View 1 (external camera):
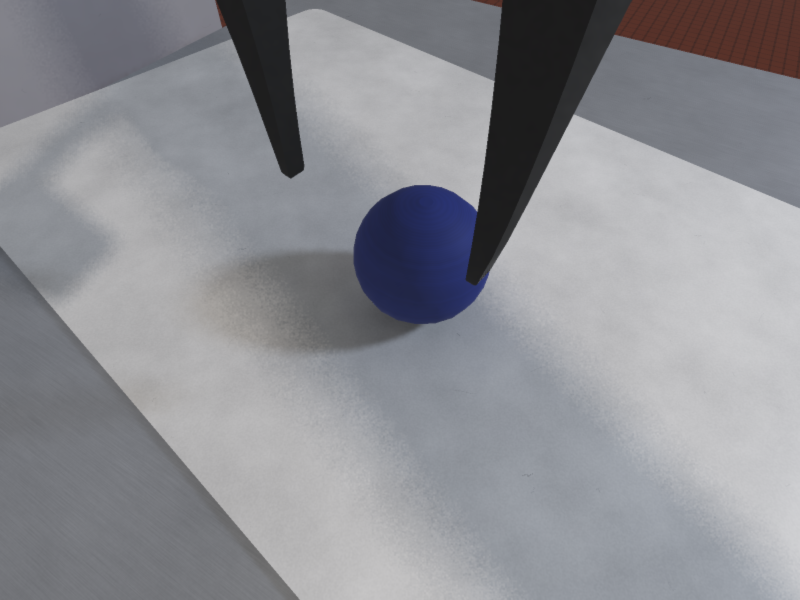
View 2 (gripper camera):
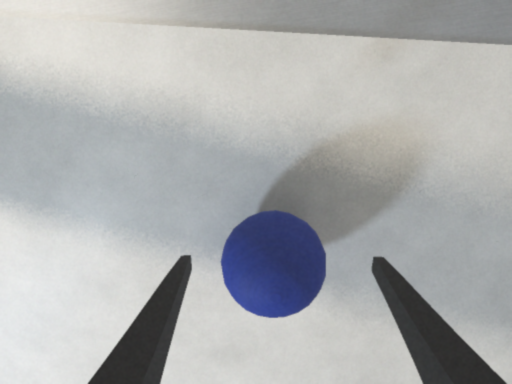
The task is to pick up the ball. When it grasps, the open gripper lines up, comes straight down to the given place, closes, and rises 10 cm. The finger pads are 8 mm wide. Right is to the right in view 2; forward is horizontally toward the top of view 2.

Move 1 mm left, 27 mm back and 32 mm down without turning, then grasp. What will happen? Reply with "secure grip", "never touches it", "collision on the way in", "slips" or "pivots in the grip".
secure grip
